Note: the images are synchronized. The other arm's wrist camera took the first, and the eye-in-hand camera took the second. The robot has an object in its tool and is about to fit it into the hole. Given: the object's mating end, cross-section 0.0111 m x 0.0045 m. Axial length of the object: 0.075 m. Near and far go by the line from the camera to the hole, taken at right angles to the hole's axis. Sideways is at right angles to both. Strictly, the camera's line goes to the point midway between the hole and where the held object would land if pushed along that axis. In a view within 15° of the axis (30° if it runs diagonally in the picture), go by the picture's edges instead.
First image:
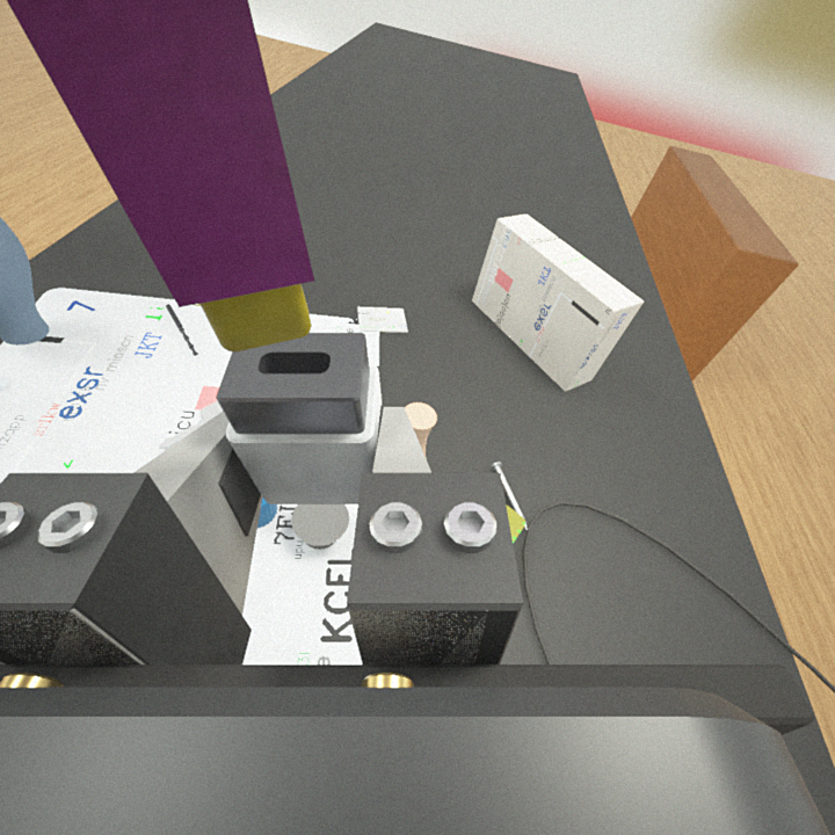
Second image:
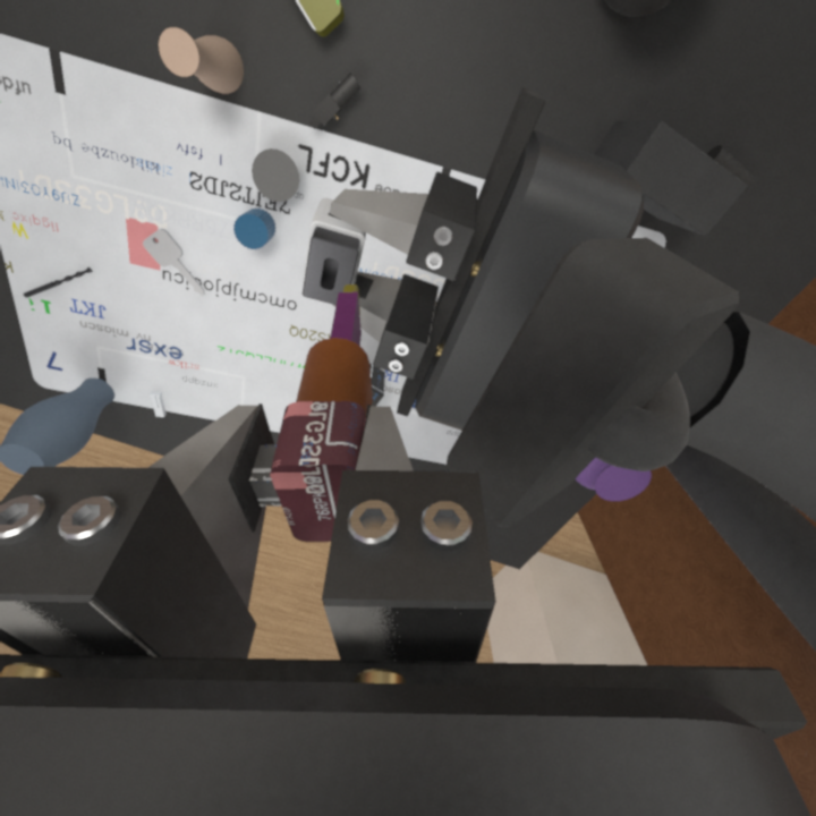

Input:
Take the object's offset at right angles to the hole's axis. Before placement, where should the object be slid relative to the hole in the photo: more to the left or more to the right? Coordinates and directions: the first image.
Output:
It should be slid more to the right.
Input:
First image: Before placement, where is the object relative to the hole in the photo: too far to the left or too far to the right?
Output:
It's too far to the left.
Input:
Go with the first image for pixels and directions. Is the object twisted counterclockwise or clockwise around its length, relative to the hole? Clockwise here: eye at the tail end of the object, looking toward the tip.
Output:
Counterclockwise
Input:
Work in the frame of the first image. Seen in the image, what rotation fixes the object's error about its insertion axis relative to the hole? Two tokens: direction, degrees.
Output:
clockwise 17
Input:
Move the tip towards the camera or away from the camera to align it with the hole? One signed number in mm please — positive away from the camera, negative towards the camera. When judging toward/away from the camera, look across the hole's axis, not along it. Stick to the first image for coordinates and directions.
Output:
9
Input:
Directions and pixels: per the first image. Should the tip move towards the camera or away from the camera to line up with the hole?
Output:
Away
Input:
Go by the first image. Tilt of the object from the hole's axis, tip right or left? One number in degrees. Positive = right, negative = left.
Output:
1
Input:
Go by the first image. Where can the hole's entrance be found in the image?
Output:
(294,362)
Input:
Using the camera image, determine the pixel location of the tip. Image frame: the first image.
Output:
(267,333)
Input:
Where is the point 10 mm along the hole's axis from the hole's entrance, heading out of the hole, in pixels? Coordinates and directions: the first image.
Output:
(279,313)
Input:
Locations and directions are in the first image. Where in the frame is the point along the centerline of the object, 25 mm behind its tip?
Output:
(176,94)
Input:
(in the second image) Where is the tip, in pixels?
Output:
(352,299)
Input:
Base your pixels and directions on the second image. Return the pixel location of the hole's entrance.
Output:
(329,274)
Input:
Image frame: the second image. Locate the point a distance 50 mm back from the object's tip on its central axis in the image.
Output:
(336,412)
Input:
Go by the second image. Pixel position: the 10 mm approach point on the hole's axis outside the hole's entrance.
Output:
(325,289)
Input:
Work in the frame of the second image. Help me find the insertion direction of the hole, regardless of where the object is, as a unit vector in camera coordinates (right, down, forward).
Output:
[-0.01, -0.69, 0.72]
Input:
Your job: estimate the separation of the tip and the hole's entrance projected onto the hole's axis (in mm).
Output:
14 mm
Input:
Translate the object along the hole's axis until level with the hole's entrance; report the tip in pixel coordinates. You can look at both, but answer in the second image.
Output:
(355,278)
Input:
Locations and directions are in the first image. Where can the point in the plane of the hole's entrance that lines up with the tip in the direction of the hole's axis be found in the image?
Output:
(293,404)
